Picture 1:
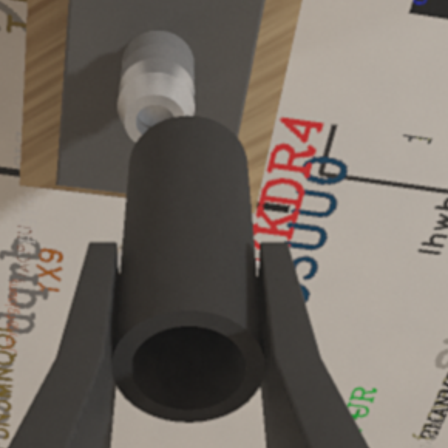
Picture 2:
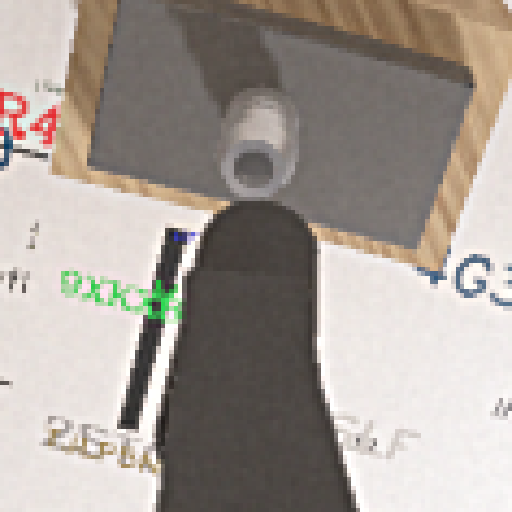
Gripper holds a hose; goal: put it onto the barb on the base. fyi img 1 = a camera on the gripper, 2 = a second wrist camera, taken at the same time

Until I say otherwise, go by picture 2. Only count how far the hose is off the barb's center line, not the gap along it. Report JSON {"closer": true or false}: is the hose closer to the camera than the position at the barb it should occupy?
{"closer": false}

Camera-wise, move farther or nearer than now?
Nearer
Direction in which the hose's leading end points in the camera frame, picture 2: [0.08, -0.56, 0.82]
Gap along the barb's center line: 22 mm
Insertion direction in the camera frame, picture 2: [0.08, -0.56, 0.82]
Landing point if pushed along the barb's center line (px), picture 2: (265, 202)
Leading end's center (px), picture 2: (258, 255)
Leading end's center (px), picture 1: (188, 167)
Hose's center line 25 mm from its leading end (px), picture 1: (188, 249)
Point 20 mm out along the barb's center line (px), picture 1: (152, 176)
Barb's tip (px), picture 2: (253, 169)
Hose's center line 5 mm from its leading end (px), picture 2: (256, 269)
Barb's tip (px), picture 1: (155, 122)
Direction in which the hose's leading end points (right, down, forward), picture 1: [0.00, -0.64, 0.77]
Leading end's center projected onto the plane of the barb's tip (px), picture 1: (188, 109)

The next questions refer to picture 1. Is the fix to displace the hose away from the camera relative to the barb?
Yes
